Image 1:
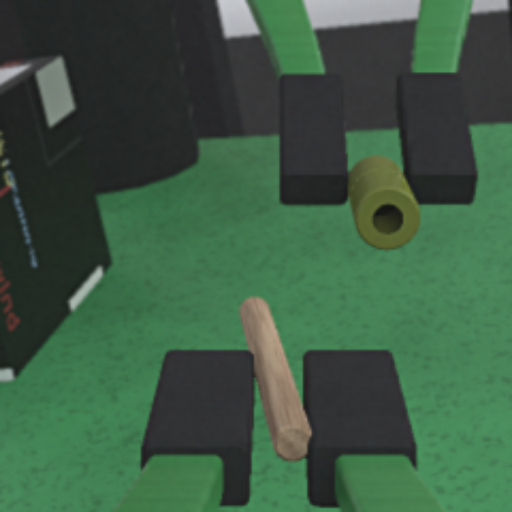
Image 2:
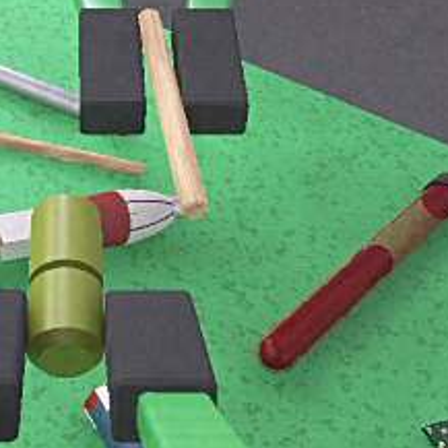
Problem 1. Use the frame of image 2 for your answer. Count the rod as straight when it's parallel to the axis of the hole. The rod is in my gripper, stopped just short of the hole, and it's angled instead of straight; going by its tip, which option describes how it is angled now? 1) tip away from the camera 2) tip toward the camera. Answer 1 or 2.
1
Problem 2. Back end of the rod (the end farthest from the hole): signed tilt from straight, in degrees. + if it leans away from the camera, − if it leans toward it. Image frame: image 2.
-2°
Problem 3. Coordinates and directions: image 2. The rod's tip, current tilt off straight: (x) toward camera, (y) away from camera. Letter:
y
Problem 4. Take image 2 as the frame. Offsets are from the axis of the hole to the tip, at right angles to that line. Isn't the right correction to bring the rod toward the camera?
Yes
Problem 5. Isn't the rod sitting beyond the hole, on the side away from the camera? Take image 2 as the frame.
Yes
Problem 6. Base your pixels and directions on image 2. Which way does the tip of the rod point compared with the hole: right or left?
Right
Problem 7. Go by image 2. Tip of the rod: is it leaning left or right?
Right.
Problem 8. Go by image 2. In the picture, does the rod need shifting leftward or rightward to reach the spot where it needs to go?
It needs shifting leftward.
